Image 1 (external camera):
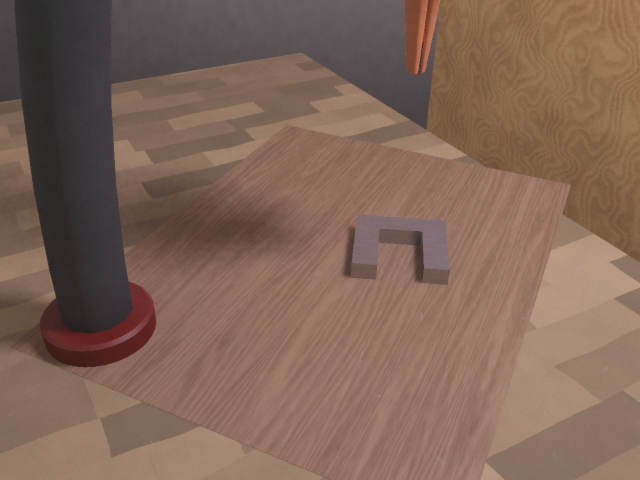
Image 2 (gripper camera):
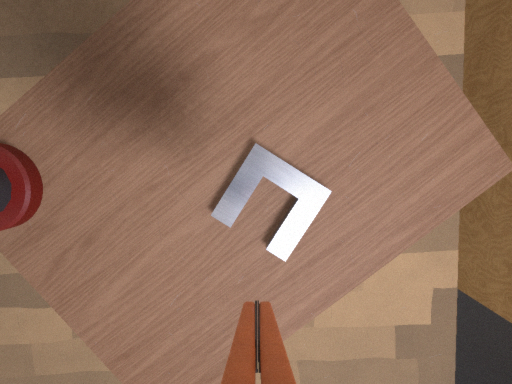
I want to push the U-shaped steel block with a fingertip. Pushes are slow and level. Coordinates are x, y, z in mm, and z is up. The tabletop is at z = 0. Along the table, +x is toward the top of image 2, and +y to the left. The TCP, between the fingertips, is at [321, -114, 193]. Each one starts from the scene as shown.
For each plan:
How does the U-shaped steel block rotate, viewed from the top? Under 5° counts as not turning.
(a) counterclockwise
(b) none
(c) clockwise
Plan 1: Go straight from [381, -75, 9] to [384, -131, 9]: c
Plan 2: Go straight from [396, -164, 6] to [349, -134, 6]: b
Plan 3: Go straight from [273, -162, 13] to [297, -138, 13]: c
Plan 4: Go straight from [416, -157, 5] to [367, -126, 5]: a
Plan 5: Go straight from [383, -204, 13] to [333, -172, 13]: c
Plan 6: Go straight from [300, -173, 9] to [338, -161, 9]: a
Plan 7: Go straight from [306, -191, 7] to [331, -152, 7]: b
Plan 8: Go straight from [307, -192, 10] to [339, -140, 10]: b
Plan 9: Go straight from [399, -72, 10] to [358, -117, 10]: b
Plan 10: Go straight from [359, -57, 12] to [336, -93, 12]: a
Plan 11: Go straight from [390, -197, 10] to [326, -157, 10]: c
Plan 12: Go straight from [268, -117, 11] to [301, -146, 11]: a
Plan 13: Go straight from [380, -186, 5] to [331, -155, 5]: c
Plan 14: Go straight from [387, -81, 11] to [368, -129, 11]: c
